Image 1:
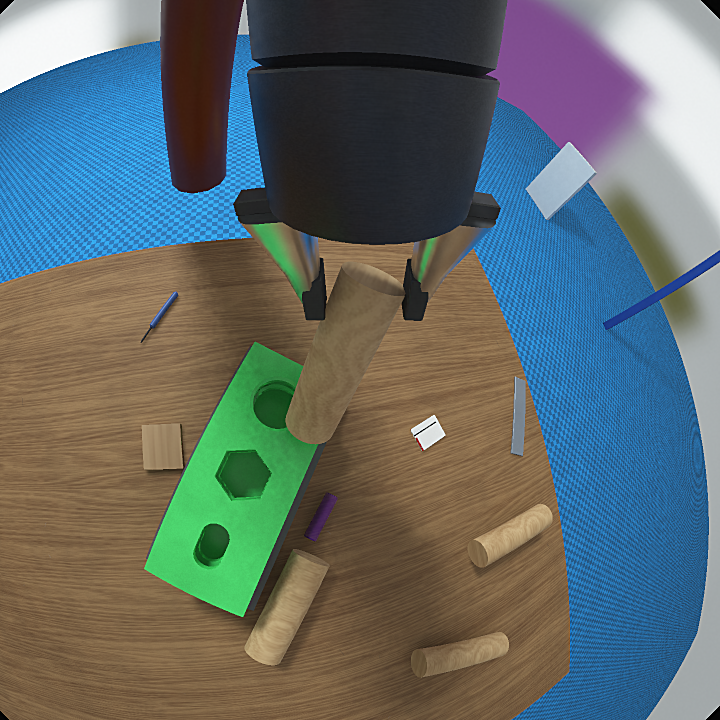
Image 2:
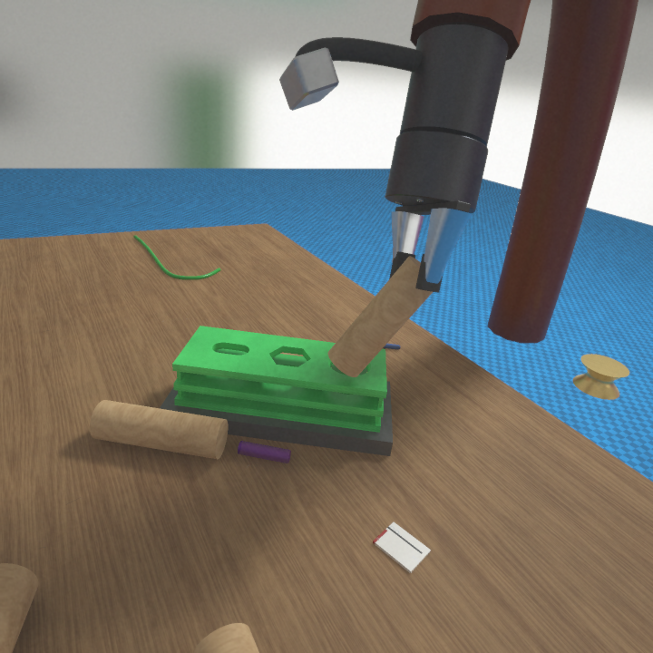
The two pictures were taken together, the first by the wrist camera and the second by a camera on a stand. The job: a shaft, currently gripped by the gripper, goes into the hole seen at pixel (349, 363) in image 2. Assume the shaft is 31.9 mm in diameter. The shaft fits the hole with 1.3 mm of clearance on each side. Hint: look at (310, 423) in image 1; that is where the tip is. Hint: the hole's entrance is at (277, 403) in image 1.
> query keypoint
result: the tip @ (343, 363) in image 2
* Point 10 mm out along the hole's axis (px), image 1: (278, 400)
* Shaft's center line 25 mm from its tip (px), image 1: (321, 396)
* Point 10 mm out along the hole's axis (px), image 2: (351, 354)
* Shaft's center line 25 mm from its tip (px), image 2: (361, 342)
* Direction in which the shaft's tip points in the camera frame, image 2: [-0.60, 0.73, 0.34]
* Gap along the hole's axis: 14 mm
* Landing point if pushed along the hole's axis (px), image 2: (341, 377)
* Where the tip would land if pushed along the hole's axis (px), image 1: (306, 427)

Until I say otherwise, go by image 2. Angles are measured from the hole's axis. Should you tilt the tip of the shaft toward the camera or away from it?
away

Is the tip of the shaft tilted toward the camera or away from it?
toward

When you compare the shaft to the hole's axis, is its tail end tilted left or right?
Right

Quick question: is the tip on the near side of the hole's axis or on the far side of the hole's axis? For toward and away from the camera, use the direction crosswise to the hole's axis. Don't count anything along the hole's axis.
Near side

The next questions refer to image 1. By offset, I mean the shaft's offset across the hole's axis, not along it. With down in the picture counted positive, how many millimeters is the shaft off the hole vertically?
15 mm

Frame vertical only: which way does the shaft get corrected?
Toward the top
